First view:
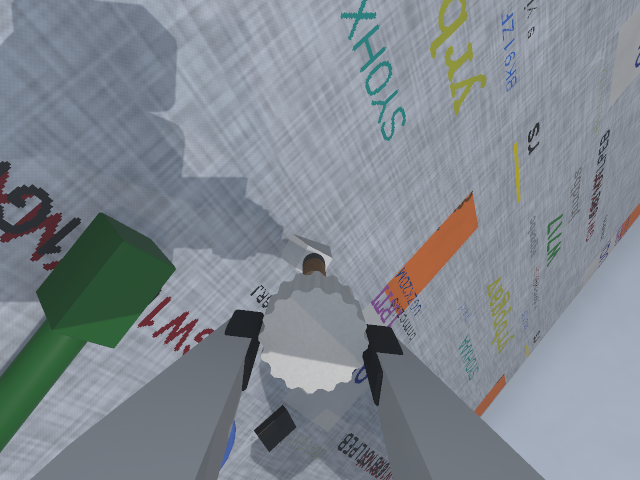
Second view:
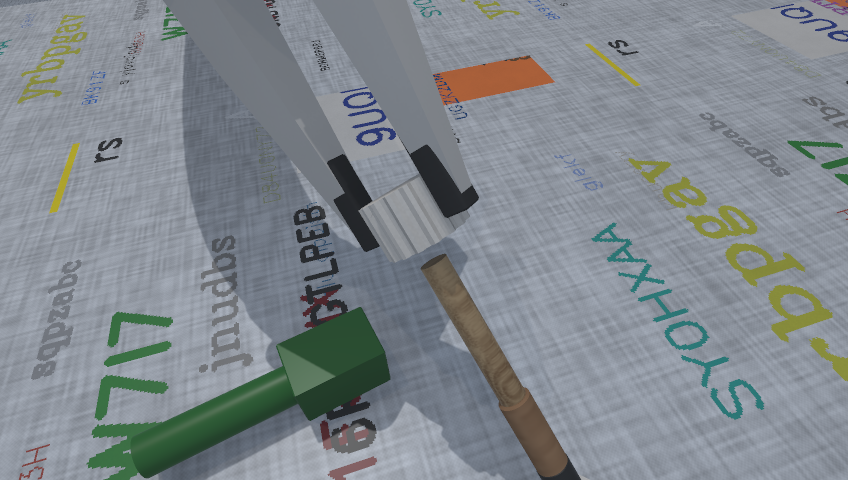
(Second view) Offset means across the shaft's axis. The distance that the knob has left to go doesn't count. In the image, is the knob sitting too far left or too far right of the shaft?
Right

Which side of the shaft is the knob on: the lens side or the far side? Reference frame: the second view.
the far side
